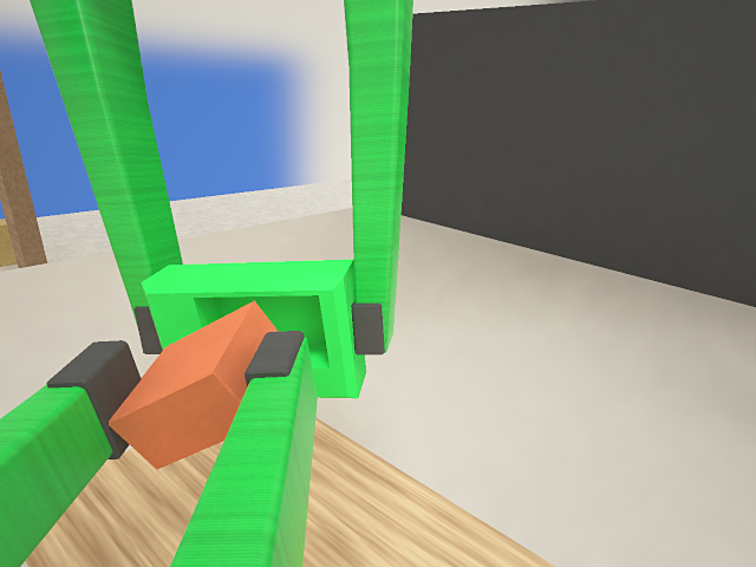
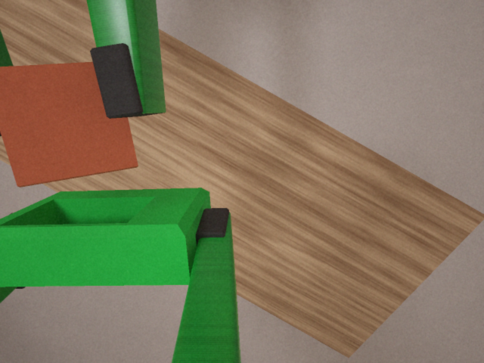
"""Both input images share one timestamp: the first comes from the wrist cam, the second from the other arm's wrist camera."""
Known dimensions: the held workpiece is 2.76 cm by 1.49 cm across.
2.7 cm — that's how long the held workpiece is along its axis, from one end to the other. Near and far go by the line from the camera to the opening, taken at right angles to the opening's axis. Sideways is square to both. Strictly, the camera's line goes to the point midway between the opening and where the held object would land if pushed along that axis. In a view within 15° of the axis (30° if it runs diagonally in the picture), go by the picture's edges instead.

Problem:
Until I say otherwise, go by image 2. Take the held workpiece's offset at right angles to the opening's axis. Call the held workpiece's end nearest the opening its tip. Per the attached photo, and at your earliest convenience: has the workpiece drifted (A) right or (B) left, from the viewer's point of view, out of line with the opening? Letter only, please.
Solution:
A

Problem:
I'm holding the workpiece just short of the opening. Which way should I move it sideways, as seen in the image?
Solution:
Left.

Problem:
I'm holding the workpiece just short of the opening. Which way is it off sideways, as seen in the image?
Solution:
Right.

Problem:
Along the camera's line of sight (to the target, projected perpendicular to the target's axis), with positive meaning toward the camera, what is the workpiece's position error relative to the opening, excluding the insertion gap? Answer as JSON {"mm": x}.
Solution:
{"mm": 4}

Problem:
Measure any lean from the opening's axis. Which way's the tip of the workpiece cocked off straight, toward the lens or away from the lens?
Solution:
Toward

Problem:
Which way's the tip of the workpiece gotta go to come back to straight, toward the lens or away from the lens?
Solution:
Away

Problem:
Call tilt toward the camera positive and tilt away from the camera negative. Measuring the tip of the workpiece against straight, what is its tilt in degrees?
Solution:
+6°

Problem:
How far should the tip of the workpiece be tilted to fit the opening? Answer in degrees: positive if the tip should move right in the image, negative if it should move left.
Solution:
-3°

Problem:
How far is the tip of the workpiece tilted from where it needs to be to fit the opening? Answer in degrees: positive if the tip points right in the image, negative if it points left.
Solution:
+3°
